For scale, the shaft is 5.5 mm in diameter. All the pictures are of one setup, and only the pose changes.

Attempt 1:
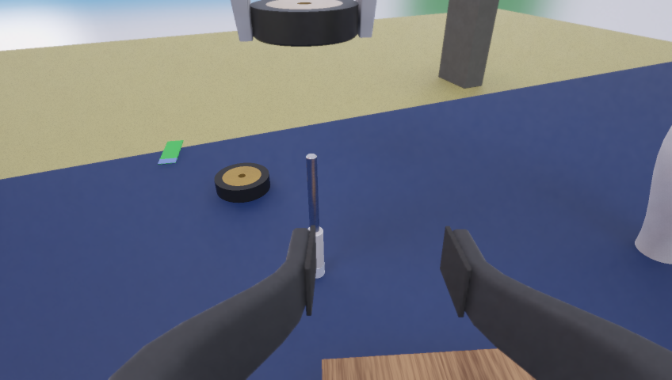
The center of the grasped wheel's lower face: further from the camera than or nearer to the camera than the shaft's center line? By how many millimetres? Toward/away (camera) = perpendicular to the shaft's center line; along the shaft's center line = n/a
0.0 mm

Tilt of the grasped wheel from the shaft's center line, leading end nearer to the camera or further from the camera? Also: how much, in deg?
0°

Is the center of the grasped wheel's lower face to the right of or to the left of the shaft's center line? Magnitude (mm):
0.0 mm

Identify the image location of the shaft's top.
(311, 155)

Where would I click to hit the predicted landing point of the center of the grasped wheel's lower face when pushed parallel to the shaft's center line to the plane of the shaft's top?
(311, 155)

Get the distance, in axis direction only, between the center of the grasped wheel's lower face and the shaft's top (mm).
57.3 mm

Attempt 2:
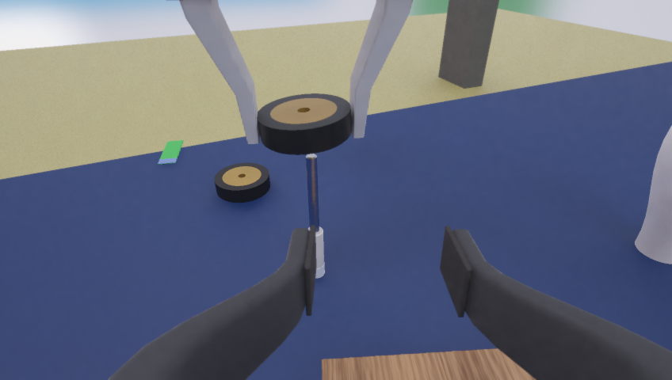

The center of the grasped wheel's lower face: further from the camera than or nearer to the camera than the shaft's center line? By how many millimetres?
Nearer, 1.9 mm

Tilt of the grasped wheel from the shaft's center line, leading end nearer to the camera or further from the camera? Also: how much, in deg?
0°

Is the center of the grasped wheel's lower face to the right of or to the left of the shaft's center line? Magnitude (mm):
Left, 1.8 mm

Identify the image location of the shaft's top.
(311, 155)

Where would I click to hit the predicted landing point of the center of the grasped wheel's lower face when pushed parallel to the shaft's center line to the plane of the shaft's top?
(307, 157)

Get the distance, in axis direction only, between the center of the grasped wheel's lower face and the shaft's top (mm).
12.7 mm

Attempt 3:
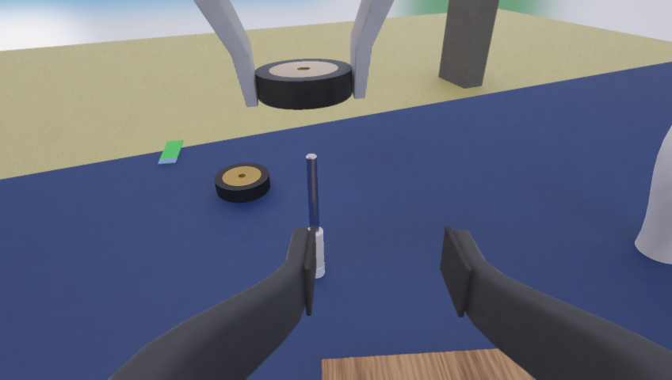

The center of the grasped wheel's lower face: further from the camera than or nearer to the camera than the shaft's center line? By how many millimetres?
Further, 2.7 mm

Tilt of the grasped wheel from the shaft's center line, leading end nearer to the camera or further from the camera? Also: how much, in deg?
Nearer, 3°

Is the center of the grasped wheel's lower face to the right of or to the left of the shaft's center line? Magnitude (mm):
Left, 1.4 mm

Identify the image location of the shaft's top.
(311, 155)

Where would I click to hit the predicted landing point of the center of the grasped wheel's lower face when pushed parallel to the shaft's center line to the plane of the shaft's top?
(308, 153)

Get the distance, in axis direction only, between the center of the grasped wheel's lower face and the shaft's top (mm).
30.2 mm

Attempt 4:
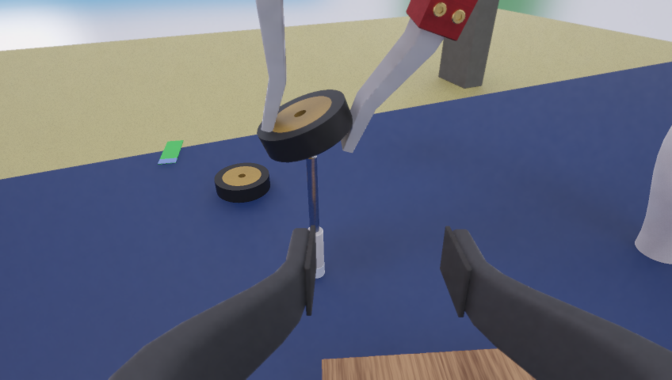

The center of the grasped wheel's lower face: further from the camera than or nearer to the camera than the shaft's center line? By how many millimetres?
Nearer, 3.9 mm

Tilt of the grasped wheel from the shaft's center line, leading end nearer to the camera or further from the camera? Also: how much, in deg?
Further, 1°

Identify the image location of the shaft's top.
(311, 155)

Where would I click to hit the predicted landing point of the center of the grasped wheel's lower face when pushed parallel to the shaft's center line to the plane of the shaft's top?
(311, 159)

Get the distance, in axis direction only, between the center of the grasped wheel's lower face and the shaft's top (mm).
12.7 mm

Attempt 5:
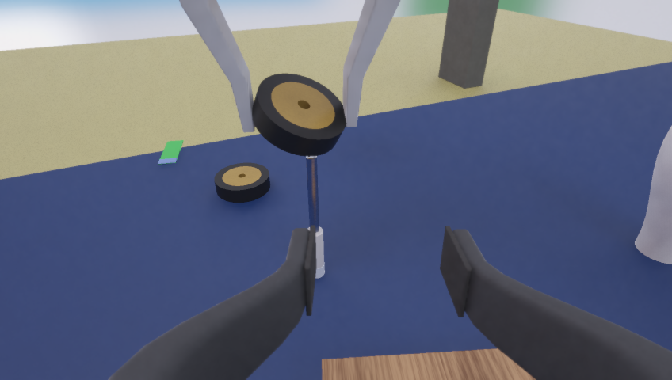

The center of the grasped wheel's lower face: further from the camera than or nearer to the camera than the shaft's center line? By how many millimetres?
Further, 3.7 mm

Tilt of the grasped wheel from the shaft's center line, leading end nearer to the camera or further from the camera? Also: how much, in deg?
Further, 20°

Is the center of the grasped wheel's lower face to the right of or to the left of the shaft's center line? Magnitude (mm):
Left, 6.7 mm

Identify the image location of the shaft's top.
(311, 155)

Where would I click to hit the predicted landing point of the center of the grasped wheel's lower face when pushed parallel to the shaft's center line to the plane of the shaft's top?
(297, 152)

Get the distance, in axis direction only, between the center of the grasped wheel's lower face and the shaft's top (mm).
16.1 mm
